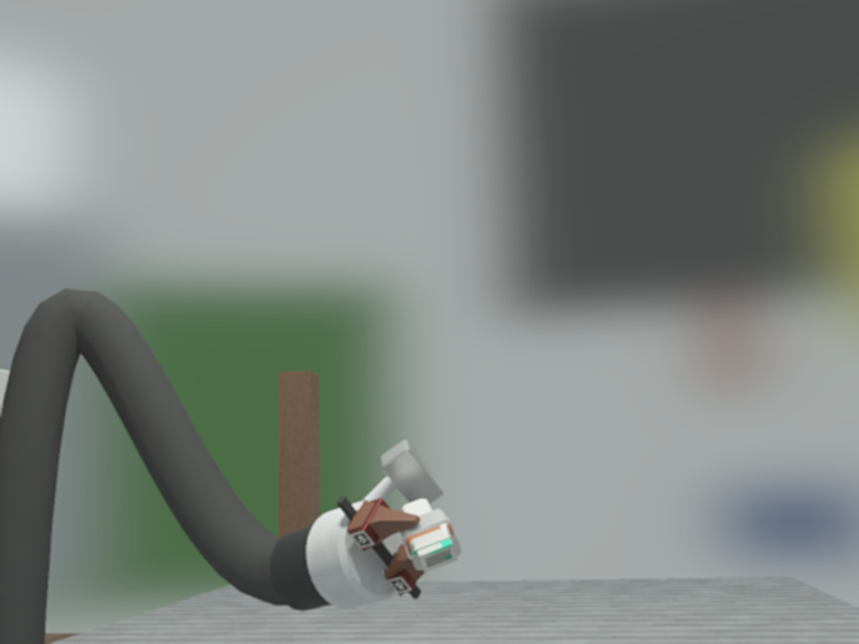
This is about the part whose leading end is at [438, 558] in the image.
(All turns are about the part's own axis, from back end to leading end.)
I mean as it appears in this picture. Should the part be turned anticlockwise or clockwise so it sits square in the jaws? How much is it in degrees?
Anticlockwise, 18°
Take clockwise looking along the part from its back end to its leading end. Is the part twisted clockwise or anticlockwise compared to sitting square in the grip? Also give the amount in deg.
Anticlockwise, 18°
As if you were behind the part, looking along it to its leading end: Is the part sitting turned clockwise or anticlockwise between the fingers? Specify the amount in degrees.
Anticlockwise, 18°
